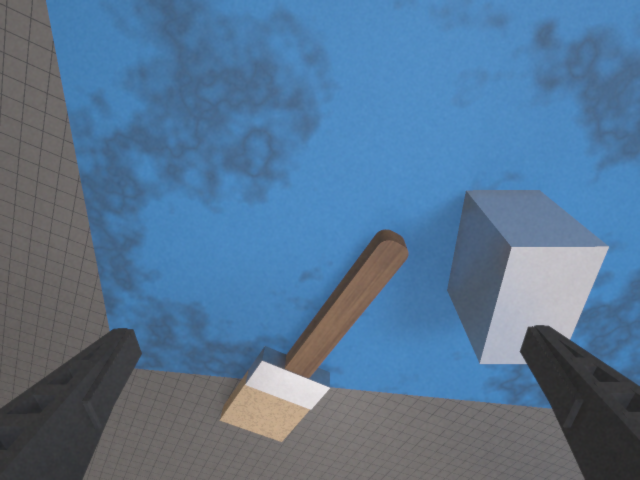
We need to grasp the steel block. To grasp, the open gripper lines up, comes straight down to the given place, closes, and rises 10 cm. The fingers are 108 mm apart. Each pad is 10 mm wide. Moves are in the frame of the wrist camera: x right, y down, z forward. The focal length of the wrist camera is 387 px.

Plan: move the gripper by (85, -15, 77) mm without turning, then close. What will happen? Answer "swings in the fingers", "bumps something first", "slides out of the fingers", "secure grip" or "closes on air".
secure grip

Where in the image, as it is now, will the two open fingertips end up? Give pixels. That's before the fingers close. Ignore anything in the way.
(388, 269) and (616, 266)

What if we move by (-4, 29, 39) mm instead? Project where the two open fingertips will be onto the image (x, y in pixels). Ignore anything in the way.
(176, 389) and (458, 388)

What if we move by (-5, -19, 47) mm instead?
(179, 262) and (448, 260)

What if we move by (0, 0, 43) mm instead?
(189, 312) and (465, 309)
